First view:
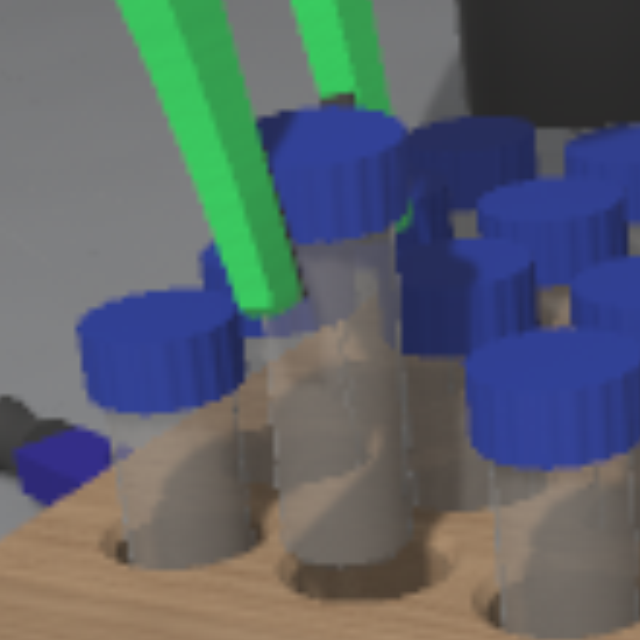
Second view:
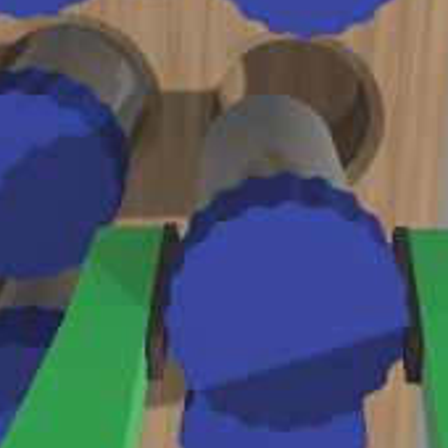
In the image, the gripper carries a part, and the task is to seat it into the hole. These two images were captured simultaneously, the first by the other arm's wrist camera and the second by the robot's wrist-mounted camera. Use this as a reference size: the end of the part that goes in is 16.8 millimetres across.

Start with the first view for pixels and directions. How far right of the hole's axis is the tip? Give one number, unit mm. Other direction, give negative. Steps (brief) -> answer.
Tip at (347, 540), hole at (369, 560)
Gap along the axis ≈ 1.1 mm
Pushed straight in, it lands at (348, 547)
Its miss has a component of 19.6 px left
Scale that way ≈ 7.77 px/mm
Offset = 19.6 / 7.77 = 2.5 mm
Final answer: -2.5

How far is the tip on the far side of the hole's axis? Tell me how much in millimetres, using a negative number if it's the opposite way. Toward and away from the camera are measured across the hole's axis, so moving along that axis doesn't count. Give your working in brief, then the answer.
The first view: tip at (347, 540), hole at (369, 560)
The second view: tip at (268, 156), hole at (290, 120)
Let g be the gap along the axis, d the offset away from the first view's camera, and s the offset to the right in the first view
s ≈ -2.5 mm
In the first view it looks 3.0 mm out along the axis: 0.9 g + 0.43 d = 3.0
In the second view it looks -2.8 mm across the axis (right is positive): -0.87 d - 0.49 s = -2.8
Solving: g = 1.1 mm, d = 4.6 mm
Final answer: 4.6

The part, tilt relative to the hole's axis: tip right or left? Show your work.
Tip at (347, 540)
50 mm back along its center line: (320, 172)
If it were straight, that would be at (305, 163)
The difference has a component of 13.7 px right
At about 8.4 px/mm, that's 13.7 / 8.4 = 1.6 mm
Its tail end leans asin(1.6 / 50) = 2° that way, so its tip points left
Final answer: left

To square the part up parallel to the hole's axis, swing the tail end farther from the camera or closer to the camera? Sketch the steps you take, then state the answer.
If it were straight, the part would be seen about 65° from end-on
It's seen about 61° from end-on
Its tail end leans 65 - 61 = 4° closer to the camera, so its tip points farther from the camera
Final answer: farther
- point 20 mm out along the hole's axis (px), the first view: (354, 415)
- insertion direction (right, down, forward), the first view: [0.10, 0.89, 0.44]
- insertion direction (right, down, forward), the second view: [0.00, -0.32, 0.95]
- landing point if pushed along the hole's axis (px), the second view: (268, 153)
